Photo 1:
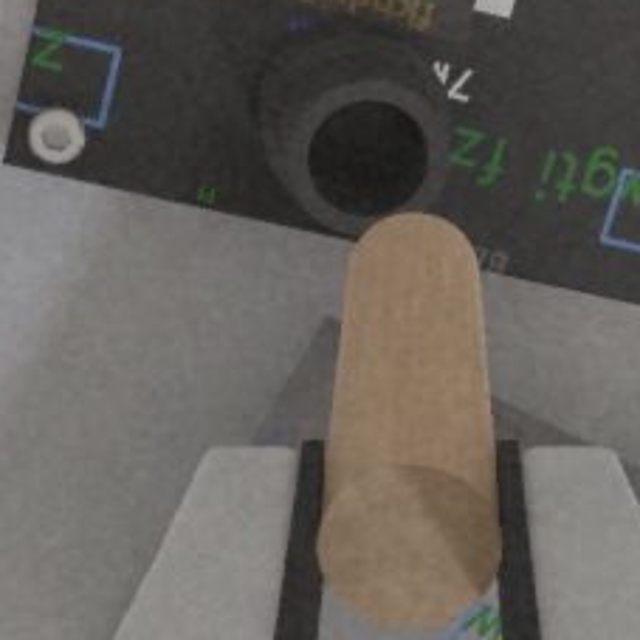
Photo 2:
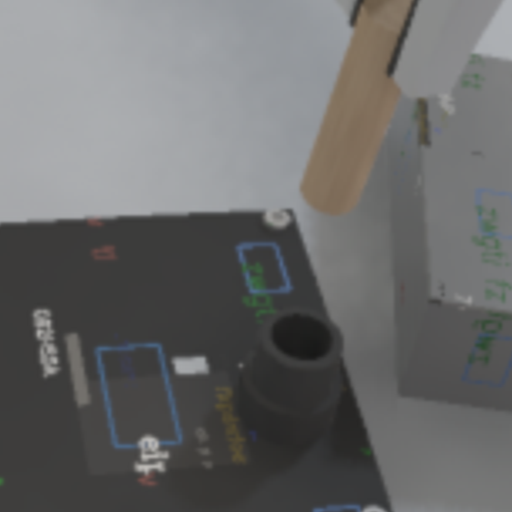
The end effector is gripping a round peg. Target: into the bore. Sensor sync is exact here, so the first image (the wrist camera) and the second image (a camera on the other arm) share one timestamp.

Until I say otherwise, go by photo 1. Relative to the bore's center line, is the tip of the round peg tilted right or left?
right
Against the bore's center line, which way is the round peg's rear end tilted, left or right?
left
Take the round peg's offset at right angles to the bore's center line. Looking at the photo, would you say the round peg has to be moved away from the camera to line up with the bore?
Yes
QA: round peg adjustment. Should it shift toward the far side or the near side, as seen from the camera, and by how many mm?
Far side, 1.9 mm
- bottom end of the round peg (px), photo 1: (413, 274)
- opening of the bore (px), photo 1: (368, 158)
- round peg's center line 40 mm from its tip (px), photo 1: (410, 504)
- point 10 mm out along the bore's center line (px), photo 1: (378, 187)
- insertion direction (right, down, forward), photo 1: [-0.13, -0.31, 0.94]
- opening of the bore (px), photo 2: (301, 336)
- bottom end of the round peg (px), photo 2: (329, 192)
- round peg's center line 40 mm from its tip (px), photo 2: (388, 33)
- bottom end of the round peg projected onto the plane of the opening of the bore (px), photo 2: (293, 339)
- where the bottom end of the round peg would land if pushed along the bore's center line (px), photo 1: (368, 141)
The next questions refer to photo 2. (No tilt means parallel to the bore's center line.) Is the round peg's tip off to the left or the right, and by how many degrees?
The left, 5.0°
